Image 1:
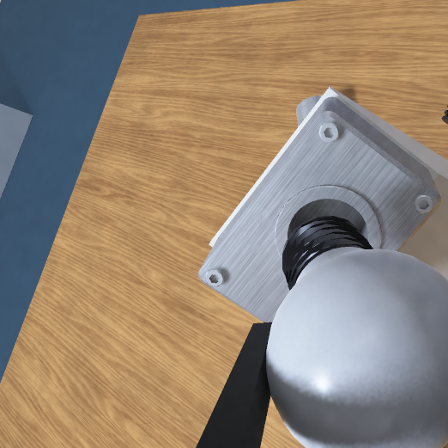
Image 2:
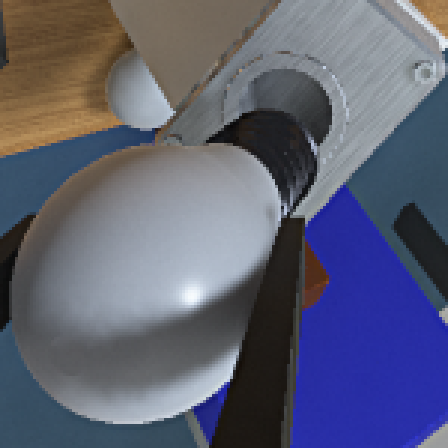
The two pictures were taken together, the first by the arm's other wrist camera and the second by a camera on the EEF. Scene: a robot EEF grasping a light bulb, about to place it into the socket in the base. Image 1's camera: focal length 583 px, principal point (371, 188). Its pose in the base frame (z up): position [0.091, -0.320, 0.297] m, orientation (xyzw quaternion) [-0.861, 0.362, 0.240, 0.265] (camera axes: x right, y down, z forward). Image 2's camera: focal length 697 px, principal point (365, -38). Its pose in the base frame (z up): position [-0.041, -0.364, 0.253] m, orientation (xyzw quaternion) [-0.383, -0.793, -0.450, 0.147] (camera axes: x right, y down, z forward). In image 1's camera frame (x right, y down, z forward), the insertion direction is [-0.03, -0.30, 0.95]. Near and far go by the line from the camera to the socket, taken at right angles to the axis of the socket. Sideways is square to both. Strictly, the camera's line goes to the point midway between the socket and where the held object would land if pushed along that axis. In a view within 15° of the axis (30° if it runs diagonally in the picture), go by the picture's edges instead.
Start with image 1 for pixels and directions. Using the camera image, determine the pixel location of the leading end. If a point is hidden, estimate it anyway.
(324, 254)
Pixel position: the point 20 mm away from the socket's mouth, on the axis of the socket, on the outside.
(325, 262)
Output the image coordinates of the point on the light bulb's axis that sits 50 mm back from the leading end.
(368, 345)
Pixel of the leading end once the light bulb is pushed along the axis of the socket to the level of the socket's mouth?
(327, 228)
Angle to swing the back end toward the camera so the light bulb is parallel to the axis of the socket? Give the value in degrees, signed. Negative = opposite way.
-2.6
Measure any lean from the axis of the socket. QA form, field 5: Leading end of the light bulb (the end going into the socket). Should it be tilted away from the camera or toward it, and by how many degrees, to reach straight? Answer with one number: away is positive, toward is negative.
-2.6°
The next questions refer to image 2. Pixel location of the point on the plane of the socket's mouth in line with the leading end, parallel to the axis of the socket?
(284, 125)
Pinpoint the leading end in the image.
(272, 155)
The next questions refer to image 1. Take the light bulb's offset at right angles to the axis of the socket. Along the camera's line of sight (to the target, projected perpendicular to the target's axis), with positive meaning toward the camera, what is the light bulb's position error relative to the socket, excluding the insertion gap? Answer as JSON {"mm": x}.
{"mm": 3}
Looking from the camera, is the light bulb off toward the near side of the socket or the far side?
Near side
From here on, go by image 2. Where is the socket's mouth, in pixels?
(284, 114)
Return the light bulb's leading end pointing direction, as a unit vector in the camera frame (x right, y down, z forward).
[0.26, -0.12, 0.96]
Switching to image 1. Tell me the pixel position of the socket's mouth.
(328, 237)
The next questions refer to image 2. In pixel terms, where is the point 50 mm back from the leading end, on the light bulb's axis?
(163, 261)
